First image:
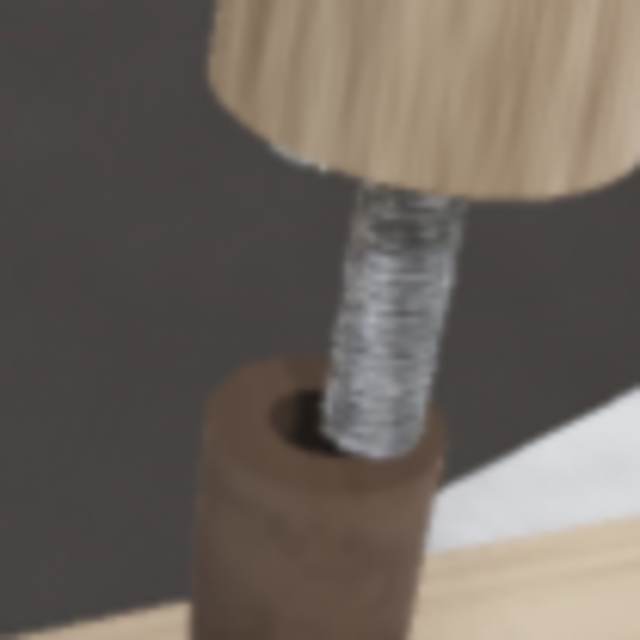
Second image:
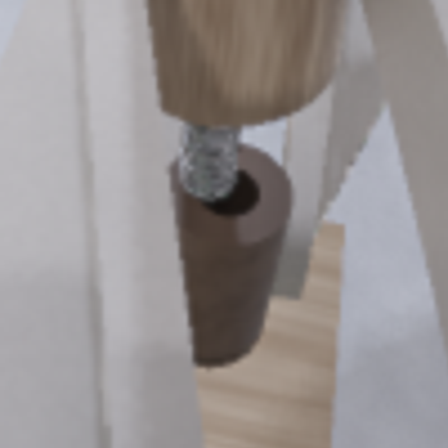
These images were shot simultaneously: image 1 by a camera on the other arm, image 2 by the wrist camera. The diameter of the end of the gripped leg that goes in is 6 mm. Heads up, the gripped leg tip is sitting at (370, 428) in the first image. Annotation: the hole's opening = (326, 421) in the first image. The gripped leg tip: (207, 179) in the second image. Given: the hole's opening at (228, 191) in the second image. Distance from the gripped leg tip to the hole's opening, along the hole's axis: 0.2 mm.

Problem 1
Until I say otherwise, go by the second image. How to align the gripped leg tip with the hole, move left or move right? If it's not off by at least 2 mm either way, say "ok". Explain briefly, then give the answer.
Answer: Leading end at (207, 179), hole at (228, 191)
Gap along the axis ≈ 0.2 mm
Pushed straight in, it lands at (207, 180)
Its miss has a component of 22.6 px left
Scale that way ≈ 9.17 px/mm
Offset = 22.6 / 9.17 = 2.5 mm
So: right

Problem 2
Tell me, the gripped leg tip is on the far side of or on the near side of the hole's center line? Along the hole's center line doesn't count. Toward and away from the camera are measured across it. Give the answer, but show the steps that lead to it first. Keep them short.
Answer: The second image: leading end at (207, 179), hole at (228, 191)
The first image: leading end at (370, 428), hole at (326, 421)
Let g be the gap along the axis, d the offset away from the second image's camera, and s the offset to the right in the second image
s ≈ -2.5 mm
In the second image it looks 0.9 mm out along the axis: 0.61 g + 0.79 d + 0.01 s = 0.9
In the first image it looks -0.1 mm out along the axis: 0.82 g - 0.56 d - 0.13 s = -0.1
Solving: g = 0.2 mm, d = 1.0 mm
So: far side
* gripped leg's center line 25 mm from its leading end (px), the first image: (436, 50)
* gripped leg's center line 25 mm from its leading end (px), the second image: (224, 18)
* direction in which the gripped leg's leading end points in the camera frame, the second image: [0.00, 0.71, 0.71]
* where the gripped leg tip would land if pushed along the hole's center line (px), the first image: (370, 431)
